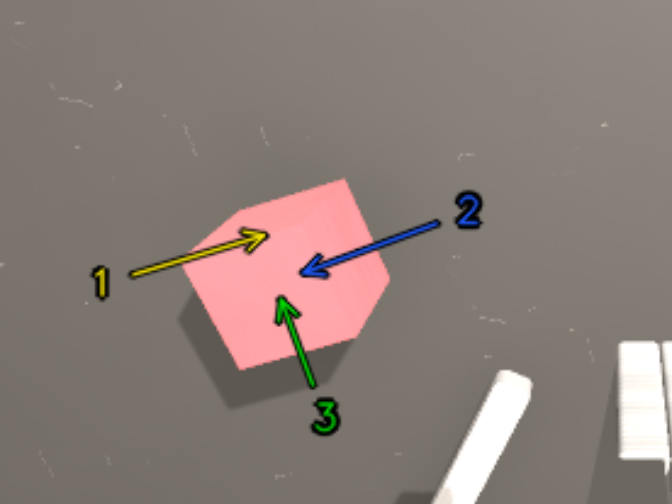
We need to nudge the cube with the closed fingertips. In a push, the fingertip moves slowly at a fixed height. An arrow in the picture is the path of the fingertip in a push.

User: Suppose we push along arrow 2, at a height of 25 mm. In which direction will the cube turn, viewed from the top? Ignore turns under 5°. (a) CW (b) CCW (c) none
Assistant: c
